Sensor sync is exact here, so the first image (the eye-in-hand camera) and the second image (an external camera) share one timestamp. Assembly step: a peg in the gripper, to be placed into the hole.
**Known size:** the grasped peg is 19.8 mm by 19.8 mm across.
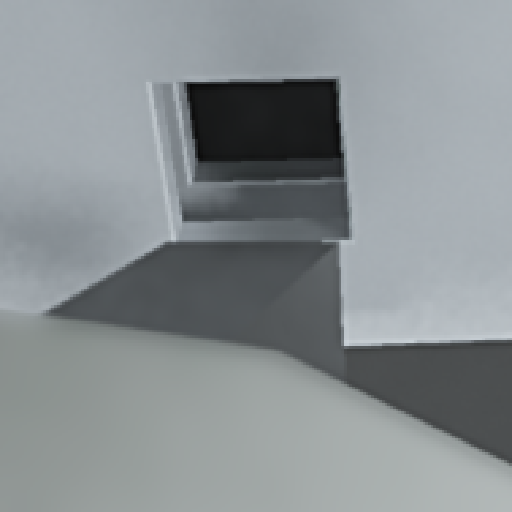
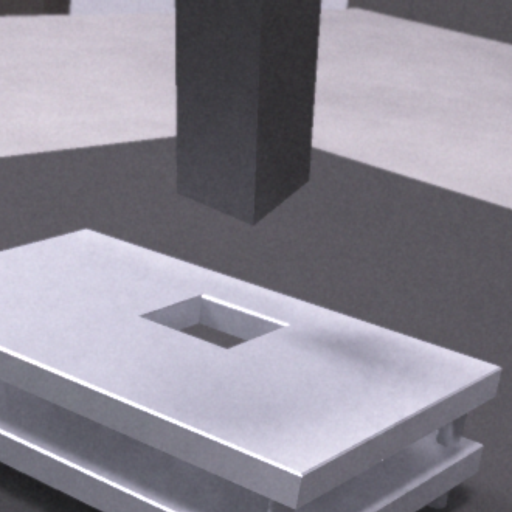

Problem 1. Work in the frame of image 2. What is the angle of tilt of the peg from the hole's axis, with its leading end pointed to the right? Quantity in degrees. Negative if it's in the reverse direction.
+5

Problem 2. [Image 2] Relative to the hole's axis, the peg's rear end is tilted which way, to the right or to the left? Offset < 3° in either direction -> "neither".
left

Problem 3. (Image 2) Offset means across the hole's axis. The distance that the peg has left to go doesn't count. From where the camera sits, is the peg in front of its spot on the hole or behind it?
behind

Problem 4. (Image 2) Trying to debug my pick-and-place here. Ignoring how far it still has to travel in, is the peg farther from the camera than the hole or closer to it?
Farther

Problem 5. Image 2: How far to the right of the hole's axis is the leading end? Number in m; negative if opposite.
+0.0020

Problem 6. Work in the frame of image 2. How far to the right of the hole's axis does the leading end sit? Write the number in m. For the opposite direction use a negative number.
+0.0020

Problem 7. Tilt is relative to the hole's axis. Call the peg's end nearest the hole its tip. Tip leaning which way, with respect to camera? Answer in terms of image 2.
Away from the camera.
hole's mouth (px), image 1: (254, 165)
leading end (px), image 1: (258, 326)
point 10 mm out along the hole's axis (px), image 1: (247, 202)
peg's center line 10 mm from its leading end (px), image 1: (238, 345)
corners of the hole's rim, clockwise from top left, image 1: (150, 84), (336, 79), (351, 240), (176, 246)
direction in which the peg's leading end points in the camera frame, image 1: [0.00, -0.26, 0.97]
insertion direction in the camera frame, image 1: [-0.10, -0.57, 0.81]
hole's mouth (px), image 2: (214, 320)
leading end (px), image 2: (242, 187)
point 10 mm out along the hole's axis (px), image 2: (220, 276)
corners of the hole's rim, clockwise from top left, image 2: (140, 316), (202, 295), (286, 324), (226, 348)
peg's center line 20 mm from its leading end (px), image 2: (245, 104)
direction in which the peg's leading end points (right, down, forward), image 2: [0.09, 0.72, 0.69]
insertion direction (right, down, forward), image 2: [-0.07, 0.90, 0.42]
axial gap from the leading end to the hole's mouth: 0.0280 m
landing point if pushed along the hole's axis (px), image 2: (224, 311)
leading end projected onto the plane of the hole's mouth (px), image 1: (275, 212)
